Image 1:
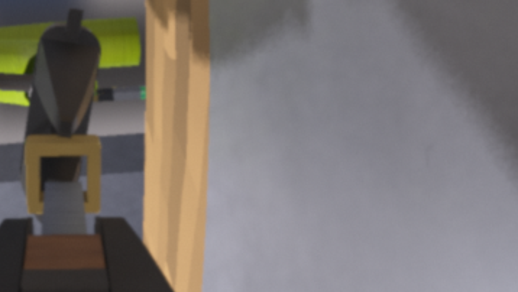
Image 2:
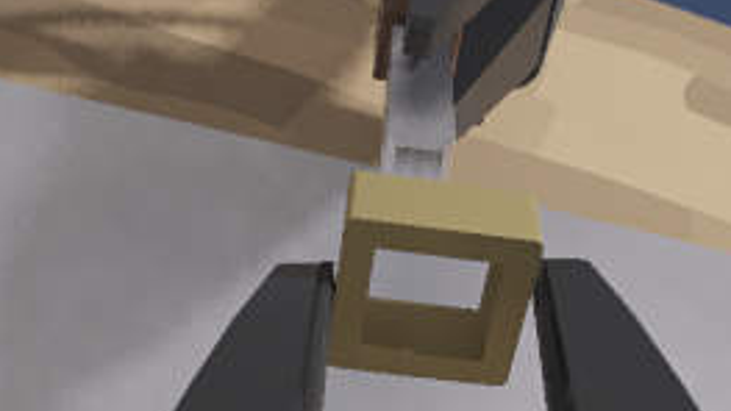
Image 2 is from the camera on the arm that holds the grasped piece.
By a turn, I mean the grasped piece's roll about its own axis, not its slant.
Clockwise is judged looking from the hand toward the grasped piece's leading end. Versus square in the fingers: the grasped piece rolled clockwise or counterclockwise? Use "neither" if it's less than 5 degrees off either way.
Clockwise
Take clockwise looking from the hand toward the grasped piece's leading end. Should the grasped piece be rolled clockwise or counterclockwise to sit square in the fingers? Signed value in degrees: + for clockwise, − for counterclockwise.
-10
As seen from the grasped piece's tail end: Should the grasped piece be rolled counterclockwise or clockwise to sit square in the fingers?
Counterclockwise
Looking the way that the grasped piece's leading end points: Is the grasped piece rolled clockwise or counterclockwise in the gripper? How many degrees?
10 degrees clockwise
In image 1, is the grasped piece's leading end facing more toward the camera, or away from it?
Toward
